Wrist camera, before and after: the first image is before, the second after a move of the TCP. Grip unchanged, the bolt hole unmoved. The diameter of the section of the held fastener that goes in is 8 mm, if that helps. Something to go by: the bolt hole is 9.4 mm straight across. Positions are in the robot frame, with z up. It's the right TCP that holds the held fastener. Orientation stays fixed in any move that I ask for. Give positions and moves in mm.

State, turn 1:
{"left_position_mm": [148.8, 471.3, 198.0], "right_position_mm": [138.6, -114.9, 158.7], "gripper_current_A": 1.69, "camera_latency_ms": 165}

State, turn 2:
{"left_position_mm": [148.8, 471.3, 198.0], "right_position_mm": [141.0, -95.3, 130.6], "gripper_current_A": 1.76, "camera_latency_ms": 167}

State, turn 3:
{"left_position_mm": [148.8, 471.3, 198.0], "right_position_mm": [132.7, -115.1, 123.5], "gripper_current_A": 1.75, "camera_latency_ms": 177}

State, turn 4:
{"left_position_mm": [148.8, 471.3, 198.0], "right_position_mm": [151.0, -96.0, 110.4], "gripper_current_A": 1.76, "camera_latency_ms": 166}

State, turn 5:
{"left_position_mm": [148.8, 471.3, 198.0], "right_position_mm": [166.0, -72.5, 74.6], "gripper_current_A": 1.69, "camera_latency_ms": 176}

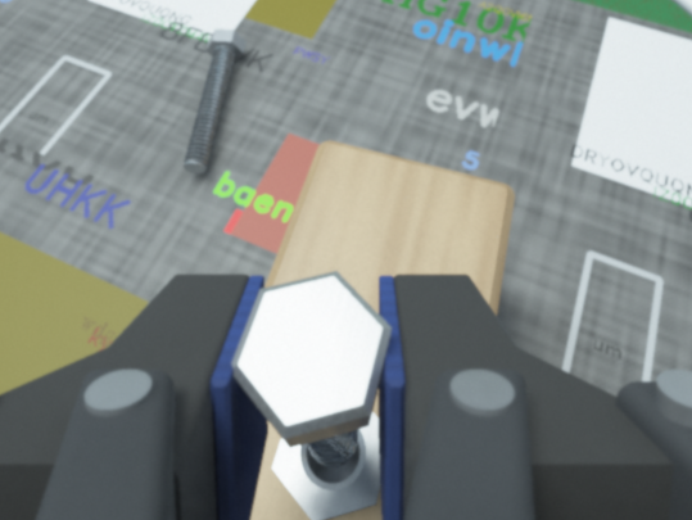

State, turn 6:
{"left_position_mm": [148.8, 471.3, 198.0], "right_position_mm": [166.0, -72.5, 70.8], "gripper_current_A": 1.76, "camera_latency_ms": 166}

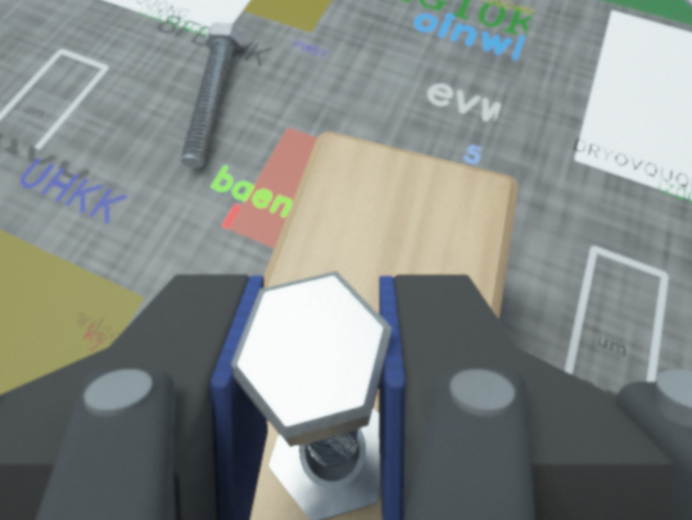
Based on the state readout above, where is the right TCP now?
[166.0, -72.5, 70.8]
